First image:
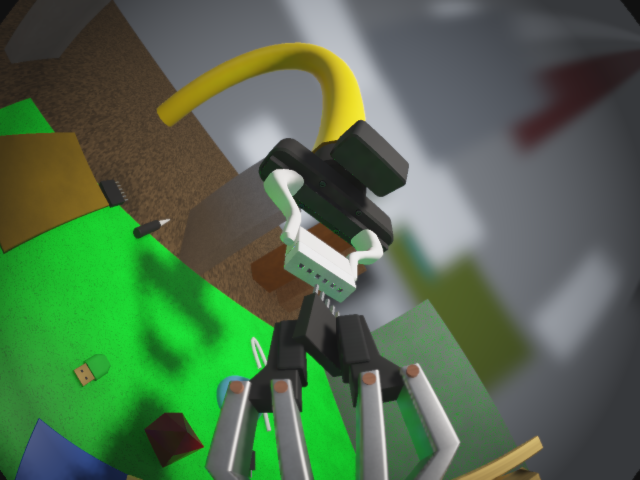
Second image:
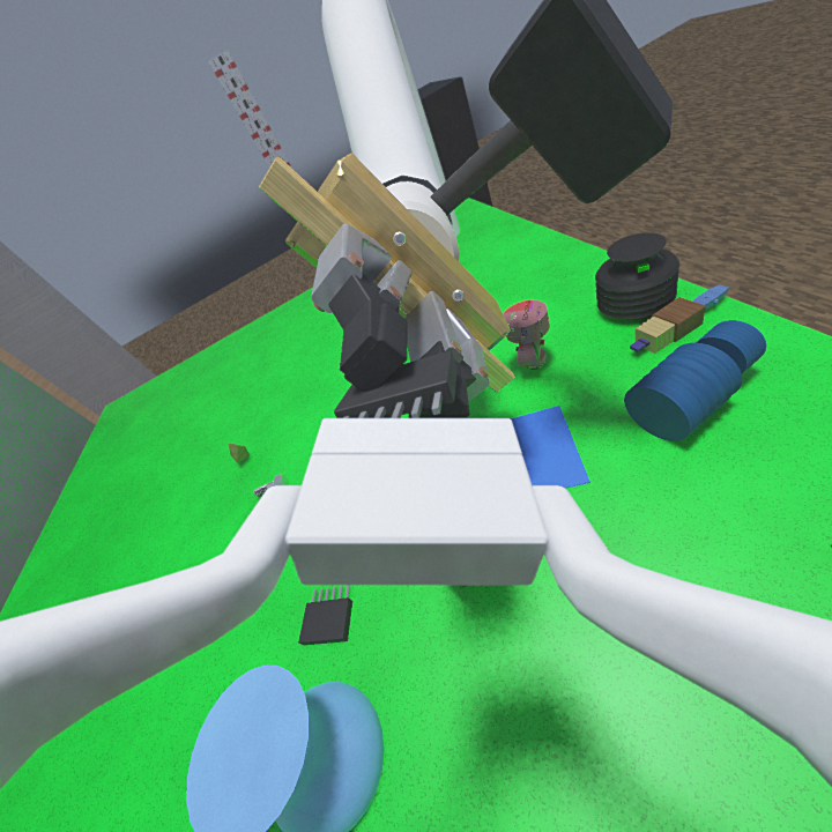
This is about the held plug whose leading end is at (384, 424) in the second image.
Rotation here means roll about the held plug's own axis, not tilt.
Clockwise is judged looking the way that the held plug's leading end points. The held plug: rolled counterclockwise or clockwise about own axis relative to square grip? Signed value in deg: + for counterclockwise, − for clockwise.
28
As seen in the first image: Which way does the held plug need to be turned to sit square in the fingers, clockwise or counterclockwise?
Clockwise
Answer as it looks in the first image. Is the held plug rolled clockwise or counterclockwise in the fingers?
Counterclockwise
